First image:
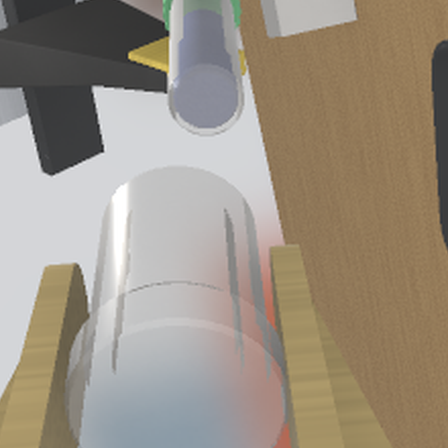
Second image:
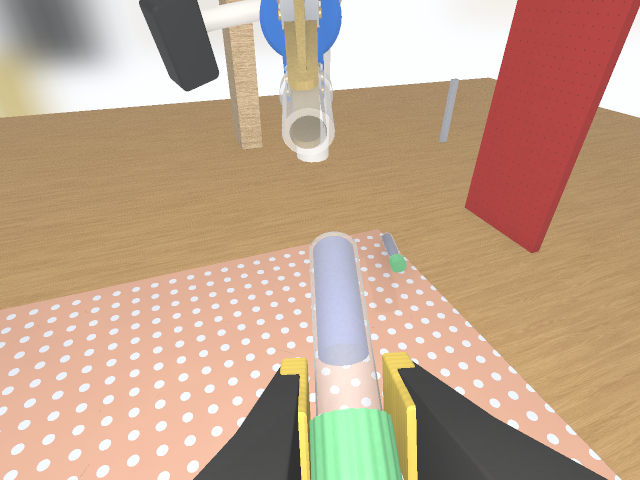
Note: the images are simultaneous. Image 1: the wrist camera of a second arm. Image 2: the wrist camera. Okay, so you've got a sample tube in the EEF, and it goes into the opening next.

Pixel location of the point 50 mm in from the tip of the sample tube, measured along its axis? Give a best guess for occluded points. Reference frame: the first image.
[202, 14]
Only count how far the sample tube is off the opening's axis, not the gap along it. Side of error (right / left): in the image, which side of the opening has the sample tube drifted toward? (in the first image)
Right
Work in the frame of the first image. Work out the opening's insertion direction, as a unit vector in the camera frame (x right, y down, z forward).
[0.08, 0.58, -0.81]
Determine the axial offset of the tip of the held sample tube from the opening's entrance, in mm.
57.0 mm
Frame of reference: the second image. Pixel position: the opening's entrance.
[308, 132]
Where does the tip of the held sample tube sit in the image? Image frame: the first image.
[206, 102]
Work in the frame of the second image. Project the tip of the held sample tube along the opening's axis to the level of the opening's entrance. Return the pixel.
[322, 141]
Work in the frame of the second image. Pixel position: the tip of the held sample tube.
[332, 246]
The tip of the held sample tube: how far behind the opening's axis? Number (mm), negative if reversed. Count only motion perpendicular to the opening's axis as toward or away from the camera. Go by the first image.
5.1
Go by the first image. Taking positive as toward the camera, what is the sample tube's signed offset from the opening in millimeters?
-5.1 mm
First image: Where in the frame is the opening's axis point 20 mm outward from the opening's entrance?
[179, 168]
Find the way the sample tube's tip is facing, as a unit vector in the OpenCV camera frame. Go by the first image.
[0.08, 0.58, -0.81]
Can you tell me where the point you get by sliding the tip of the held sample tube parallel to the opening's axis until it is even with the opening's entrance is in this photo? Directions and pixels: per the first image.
[214, 265]
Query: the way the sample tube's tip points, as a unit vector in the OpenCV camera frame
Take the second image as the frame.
[-0.05, -0.74, 0.67]
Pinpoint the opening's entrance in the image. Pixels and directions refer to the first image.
[179, 235]
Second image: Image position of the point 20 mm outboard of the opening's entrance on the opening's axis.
[310, 162]
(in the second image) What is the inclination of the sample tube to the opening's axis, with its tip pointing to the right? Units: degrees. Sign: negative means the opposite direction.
0.0
